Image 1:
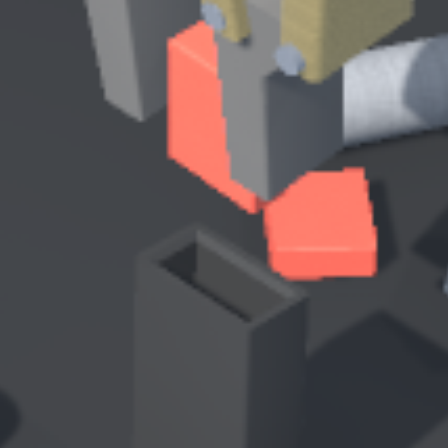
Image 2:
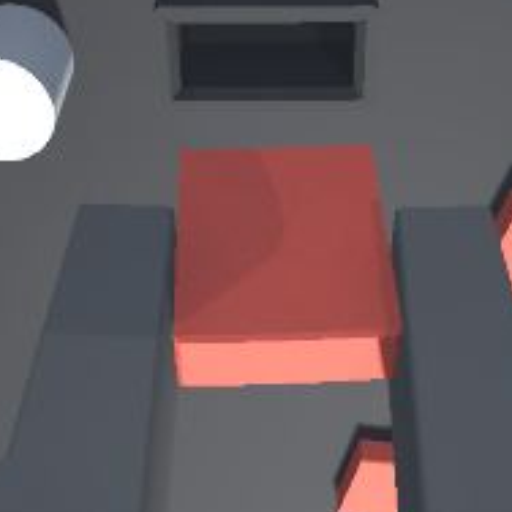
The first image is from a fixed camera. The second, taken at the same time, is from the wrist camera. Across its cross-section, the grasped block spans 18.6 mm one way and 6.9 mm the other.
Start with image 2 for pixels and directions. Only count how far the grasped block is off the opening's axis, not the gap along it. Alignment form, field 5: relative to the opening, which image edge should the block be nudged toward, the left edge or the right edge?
Left edge
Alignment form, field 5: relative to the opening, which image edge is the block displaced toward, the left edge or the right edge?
Right edge
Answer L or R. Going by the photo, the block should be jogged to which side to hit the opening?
L
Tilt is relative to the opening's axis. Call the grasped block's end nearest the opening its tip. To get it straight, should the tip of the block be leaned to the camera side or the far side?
Lean it 5° to the far side.
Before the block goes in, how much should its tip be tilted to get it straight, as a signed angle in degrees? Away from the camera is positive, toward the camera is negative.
+5°
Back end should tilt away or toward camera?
toward
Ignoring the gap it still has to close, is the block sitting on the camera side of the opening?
No
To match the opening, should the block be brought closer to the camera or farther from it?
Closer
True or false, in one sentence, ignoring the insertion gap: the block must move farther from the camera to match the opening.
False, it must not move farther from the camera.
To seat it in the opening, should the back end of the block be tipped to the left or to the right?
left
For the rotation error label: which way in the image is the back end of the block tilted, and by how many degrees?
Right, 3°
